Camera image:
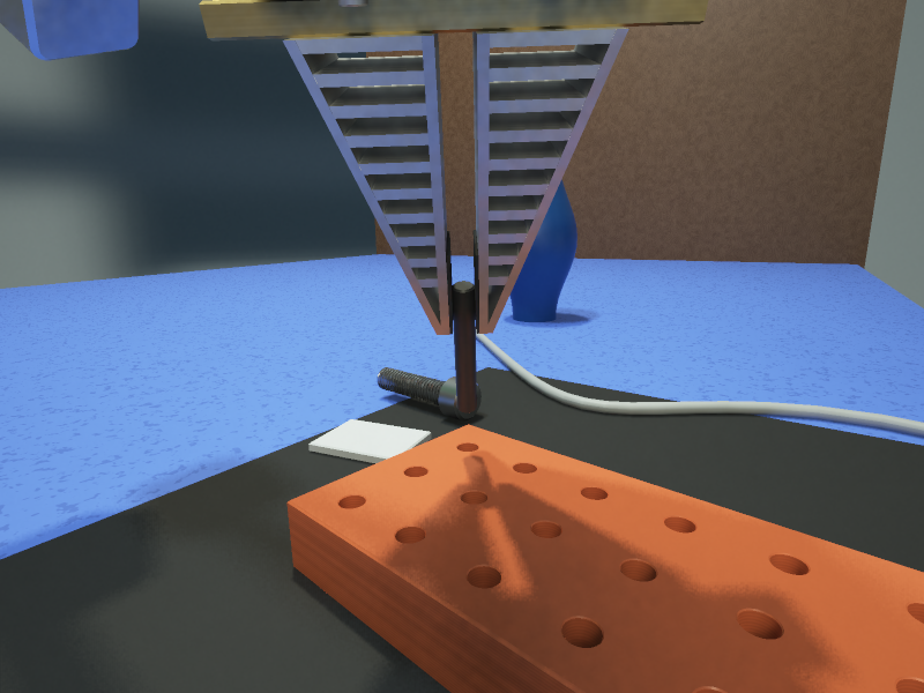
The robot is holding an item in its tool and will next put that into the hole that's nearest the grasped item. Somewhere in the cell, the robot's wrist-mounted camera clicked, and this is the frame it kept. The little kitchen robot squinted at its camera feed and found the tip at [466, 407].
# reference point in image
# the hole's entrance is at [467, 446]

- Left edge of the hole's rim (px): [457, 446]
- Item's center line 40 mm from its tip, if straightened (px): [465, 272]
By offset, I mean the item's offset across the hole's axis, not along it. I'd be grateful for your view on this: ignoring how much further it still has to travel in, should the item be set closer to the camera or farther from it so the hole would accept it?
farther
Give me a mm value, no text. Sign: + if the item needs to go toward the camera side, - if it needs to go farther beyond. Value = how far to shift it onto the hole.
-4.6
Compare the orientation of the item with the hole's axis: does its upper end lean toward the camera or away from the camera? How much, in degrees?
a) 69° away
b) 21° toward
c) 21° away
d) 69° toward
b
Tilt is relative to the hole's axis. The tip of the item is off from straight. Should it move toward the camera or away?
toward
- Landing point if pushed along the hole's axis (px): [467, 453]
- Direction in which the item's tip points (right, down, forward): [0.03, 0.83, 0.56]
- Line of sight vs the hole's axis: 66°
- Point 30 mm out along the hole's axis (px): [466, 353]
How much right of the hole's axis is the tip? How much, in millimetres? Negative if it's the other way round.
-0.1
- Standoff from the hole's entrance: 14.7 mm
